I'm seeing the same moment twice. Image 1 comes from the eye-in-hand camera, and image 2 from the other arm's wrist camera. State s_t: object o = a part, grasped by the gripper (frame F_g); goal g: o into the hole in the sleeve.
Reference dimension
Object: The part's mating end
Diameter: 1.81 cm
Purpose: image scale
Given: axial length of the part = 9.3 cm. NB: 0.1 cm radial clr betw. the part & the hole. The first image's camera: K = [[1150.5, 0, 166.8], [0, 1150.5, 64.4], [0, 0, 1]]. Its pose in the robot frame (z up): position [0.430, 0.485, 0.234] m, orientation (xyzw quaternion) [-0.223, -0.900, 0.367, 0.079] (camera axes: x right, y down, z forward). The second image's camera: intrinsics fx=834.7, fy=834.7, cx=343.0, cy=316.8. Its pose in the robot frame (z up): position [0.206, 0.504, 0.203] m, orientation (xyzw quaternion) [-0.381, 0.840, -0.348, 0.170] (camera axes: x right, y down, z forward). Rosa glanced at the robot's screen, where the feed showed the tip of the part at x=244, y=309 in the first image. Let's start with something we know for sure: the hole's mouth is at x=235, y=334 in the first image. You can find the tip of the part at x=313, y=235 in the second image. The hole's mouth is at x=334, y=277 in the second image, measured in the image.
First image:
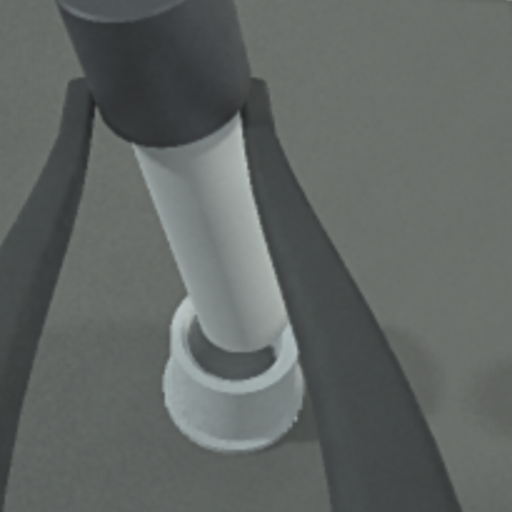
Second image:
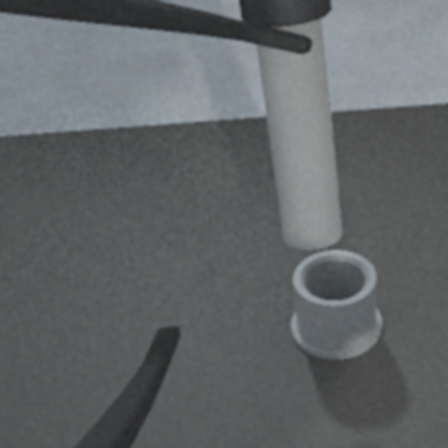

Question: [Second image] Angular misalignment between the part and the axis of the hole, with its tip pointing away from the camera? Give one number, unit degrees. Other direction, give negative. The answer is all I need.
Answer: -11
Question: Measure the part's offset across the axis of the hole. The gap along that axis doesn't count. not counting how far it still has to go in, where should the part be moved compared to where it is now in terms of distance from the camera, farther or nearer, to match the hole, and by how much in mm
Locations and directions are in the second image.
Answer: farther, 2 mm
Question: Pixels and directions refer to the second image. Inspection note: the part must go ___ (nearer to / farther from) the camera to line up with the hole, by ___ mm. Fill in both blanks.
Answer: Farther from, 2 mm
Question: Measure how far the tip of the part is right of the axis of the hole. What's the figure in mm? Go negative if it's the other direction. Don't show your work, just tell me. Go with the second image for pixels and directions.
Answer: -6
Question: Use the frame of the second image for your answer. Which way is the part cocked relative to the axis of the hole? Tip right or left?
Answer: right
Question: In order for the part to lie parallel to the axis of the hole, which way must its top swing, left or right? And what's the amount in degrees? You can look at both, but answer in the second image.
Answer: 3° right
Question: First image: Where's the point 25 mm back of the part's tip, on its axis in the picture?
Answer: x=221, y=237
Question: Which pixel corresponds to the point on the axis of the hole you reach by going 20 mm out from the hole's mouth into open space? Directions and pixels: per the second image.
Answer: x=332, y=228
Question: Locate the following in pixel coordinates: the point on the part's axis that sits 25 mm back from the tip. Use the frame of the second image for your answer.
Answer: x=304, y=158
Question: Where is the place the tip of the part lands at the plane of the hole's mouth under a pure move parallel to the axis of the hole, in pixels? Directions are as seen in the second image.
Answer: x=315, y=282
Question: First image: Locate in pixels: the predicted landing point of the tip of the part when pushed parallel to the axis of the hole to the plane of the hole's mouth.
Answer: x=242, y=362
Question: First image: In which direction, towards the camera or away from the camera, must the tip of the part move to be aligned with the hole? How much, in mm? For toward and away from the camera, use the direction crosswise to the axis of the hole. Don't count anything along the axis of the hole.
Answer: 6 mm away
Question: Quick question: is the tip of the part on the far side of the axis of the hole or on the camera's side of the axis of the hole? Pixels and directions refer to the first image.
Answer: camera's side
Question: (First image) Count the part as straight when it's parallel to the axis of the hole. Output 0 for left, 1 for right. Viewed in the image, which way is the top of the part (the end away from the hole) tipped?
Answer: 0
